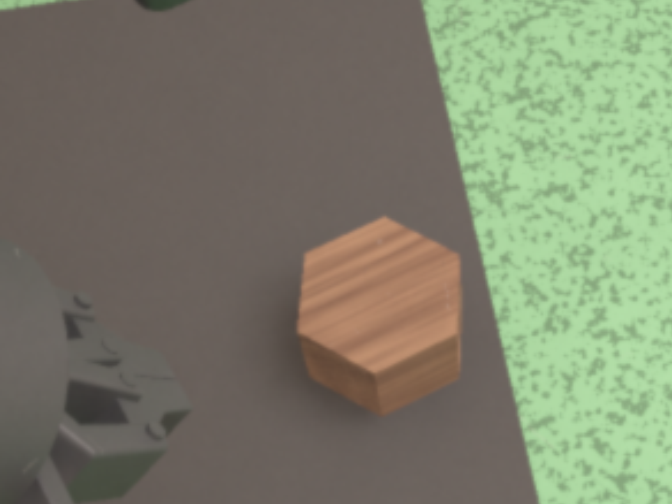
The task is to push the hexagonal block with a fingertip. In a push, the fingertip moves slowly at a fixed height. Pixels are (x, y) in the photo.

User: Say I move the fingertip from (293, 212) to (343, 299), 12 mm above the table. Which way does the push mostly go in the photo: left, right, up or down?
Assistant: down

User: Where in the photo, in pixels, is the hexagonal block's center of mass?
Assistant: (383, 316)

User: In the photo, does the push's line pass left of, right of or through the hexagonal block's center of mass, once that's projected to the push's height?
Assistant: Left of it

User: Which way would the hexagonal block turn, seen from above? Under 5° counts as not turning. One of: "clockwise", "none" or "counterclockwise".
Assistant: counterclockwise
